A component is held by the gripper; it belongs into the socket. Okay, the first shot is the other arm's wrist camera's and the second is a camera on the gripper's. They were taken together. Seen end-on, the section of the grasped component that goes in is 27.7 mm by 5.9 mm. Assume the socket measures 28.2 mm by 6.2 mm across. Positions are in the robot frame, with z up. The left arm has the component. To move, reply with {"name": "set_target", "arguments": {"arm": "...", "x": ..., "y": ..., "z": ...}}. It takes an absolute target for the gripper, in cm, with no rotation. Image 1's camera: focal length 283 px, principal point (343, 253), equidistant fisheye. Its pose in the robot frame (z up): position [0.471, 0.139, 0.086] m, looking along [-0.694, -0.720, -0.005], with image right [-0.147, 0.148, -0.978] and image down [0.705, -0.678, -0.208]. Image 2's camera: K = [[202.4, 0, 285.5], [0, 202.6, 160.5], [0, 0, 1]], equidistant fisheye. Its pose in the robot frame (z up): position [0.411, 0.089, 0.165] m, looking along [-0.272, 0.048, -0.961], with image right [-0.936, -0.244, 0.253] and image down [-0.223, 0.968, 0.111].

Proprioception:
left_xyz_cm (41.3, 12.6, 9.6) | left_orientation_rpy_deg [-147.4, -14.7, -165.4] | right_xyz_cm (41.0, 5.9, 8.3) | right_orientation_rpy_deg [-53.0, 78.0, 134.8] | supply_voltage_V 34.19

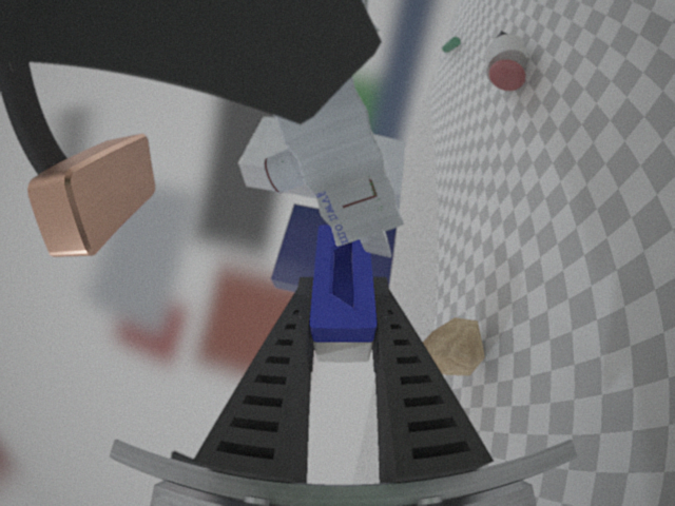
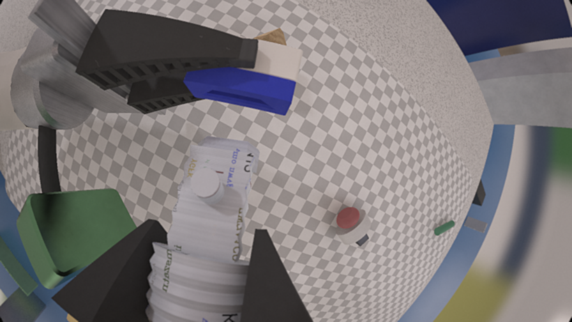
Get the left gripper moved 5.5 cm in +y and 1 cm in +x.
{"name": "set_target", "arguments": {"arm": "left", "x": 42.3, "y": 18.1, "z": 9.6}}
